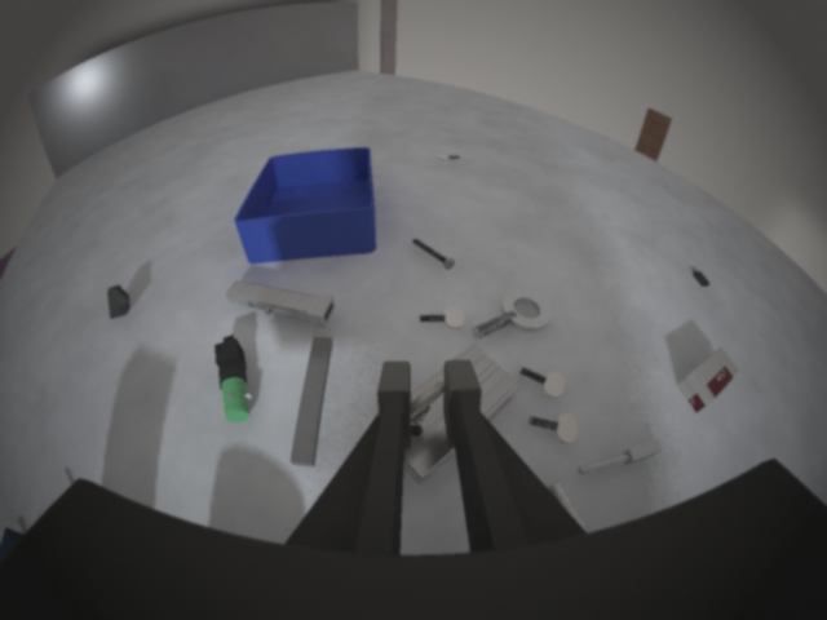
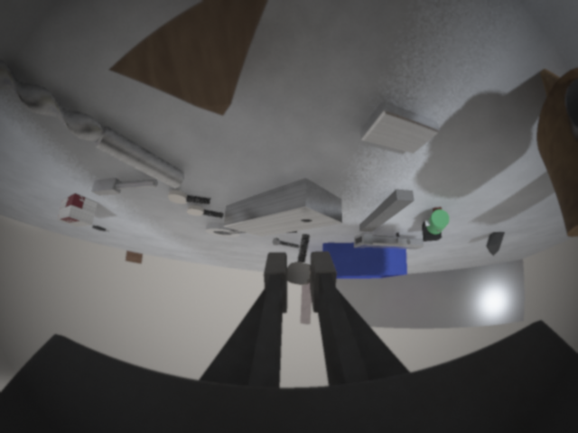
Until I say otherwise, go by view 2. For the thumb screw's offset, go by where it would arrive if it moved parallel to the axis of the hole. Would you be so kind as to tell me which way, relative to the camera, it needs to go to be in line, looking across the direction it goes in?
Toward the camera
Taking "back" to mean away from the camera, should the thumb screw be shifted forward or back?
forward
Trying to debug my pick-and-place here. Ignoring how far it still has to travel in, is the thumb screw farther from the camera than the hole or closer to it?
Farther
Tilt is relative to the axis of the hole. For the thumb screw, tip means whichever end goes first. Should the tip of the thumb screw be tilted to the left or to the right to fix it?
The tip should be tilted to the left.
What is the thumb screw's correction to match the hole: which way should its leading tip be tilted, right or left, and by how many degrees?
Left, 8.5 degrees
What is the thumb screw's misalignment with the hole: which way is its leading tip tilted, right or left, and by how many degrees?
Right, 8.5 degrees
